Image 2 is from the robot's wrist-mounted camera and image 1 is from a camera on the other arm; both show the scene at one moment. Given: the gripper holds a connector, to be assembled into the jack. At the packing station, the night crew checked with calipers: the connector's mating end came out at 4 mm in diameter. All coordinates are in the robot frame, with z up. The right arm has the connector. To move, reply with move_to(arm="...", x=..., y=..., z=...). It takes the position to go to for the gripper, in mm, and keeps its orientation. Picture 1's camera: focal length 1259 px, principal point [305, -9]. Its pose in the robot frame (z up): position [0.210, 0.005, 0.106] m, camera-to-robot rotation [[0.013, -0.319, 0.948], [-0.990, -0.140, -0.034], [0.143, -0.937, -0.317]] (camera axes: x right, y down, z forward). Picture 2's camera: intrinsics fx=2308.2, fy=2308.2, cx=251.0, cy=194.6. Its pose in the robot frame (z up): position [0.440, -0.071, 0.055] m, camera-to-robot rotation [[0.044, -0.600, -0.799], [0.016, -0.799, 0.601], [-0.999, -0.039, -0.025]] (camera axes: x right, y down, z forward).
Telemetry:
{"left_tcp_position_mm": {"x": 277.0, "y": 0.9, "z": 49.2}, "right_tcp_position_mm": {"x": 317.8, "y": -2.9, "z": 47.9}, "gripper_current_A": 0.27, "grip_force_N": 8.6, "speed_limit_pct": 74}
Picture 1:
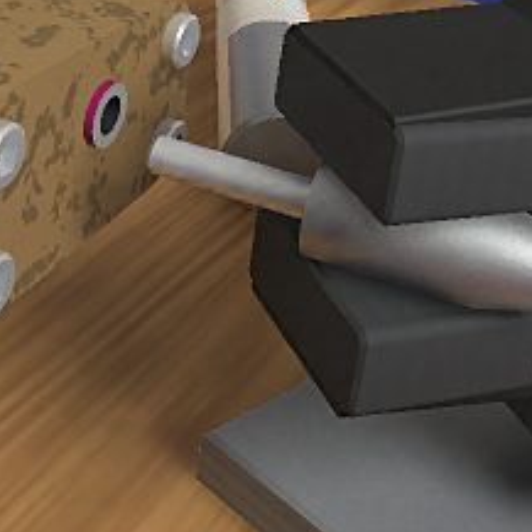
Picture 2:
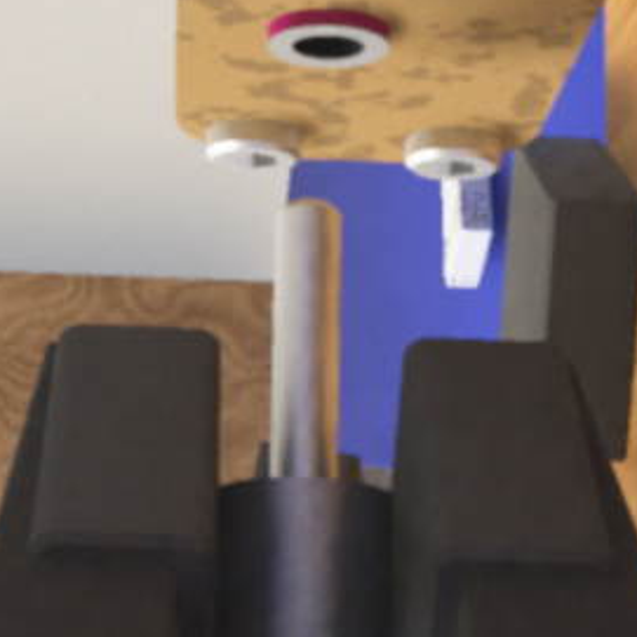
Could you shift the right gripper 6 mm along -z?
move_to(arm="right", x=317.8, y=-2.9, z=41.9)
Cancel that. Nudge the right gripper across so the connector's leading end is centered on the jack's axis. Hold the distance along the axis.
move_to(arm="right", x=323.4, y=-5.0, z=47.3)
